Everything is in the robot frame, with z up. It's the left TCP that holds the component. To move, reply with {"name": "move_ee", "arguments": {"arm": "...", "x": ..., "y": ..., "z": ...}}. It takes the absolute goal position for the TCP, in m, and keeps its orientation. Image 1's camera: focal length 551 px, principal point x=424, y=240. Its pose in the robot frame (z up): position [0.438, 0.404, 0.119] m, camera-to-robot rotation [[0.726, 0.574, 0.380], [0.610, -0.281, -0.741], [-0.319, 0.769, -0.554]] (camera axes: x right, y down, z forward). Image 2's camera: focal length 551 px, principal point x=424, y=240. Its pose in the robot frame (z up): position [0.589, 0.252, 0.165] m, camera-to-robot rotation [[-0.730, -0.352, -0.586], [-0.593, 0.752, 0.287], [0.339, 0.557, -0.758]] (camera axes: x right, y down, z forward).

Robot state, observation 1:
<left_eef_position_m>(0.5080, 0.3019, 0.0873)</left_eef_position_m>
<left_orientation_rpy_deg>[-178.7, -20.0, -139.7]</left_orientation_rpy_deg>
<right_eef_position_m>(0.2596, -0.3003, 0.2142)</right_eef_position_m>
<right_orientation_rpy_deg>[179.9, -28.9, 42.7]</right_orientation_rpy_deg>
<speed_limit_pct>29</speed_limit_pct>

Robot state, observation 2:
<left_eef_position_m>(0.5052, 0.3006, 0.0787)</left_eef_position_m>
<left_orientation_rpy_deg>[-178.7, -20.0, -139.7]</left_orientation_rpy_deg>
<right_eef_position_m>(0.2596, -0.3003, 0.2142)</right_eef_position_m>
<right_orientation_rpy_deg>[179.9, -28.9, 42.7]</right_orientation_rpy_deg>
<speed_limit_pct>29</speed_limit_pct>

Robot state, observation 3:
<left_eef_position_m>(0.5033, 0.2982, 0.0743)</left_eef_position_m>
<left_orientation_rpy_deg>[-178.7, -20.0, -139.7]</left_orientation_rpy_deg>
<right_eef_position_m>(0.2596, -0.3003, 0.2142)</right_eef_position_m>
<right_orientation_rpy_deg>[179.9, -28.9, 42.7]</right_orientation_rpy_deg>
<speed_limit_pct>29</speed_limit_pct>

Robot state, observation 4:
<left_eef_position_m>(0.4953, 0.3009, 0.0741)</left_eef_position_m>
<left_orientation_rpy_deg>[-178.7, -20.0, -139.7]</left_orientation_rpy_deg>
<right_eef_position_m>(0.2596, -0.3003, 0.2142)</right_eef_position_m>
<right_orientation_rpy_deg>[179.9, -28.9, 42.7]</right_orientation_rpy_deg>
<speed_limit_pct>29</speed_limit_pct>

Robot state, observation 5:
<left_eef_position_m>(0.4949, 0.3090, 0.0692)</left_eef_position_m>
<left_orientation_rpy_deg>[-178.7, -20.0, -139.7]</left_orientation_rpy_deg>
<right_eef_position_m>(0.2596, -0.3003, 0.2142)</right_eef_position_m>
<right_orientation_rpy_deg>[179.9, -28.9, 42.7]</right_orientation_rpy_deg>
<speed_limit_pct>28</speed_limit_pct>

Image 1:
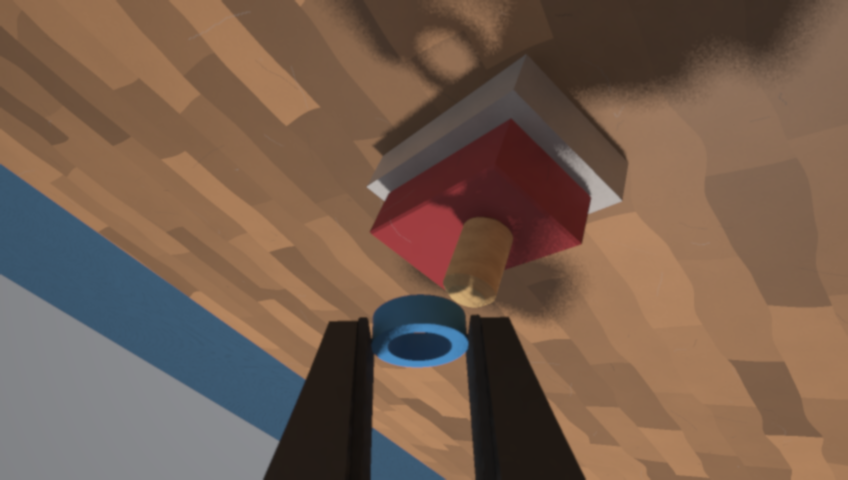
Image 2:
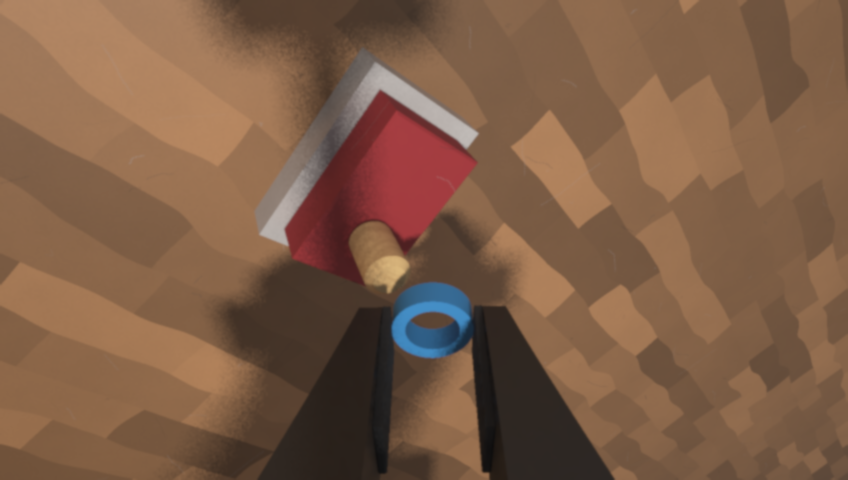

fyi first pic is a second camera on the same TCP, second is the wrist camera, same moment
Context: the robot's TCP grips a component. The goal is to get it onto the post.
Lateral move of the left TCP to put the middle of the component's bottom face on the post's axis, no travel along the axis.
{"name": "move_ee", "arguments": {"arm": "left", "x": 0.5040, "y": 0.3109, "z": 0.0692}}
